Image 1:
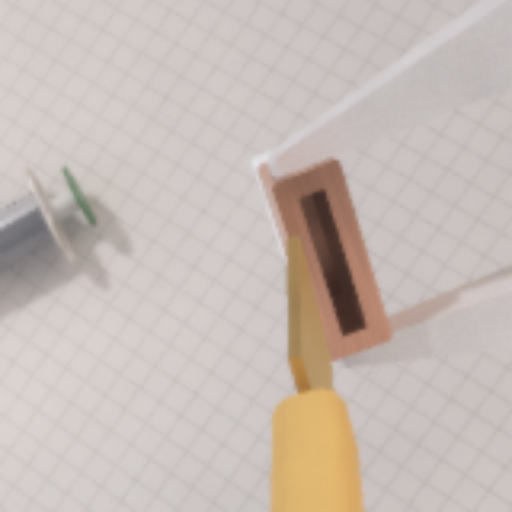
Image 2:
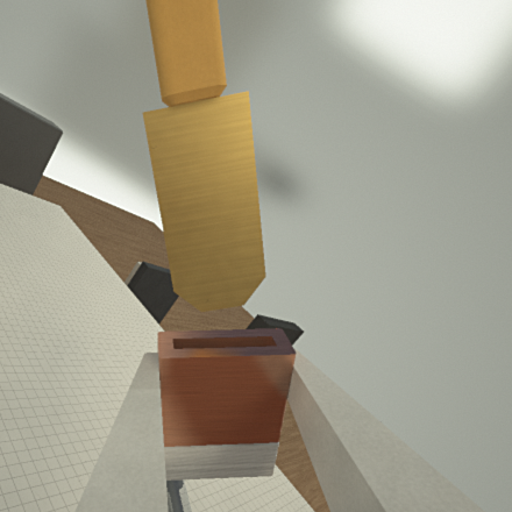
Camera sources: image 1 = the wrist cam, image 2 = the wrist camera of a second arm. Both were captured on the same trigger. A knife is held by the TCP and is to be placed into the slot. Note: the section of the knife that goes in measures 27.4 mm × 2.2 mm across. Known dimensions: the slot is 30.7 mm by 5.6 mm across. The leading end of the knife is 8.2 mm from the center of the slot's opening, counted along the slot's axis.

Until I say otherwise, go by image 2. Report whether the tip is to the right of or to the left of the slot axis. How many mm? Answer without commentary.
1.3 mm left
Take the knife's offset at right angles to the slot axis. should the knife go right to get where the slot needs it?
yes
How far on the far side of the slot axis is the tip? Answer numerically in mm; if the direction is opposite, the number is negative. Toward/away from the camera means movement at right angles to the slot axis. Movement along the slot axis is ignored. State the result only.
6.4
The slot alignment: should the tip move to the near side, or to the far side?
near side
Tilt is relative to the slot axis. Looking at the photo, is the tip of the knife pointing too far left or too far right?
It's pointing too far right.
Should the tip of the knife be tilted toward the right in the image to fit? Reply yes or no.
no
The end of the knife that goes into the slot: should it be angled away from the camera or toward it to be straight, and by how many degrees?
Away from the camera, 7.5°
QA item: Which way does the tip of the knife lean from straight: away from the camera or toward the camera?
The tip leans 7.5° toward the camera.
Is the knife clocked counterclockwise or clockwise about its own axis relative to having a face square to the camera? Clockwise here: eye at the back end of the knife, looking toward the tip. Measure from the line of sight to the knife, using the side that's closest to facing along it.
counterclockwise
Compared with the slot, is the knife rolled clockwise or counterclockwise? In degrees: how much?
3.1° clockwise
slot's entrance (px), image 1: [334, 264]
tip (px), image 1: [309, 283]
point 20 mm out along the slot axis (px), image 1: [349, 284]
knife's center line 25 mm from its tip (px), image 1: [311, 340]
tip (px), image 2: [222, 308]
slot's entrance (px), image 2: [224, 342]
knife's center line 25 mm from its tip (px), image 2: [211, 226]
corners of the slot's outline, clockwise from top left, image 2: [172, 338], [271, 336], [277, 346], [173, 349]
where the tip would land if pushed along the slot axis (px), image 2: [220, 331]
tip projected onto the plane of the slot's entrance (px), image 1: [304, 275]
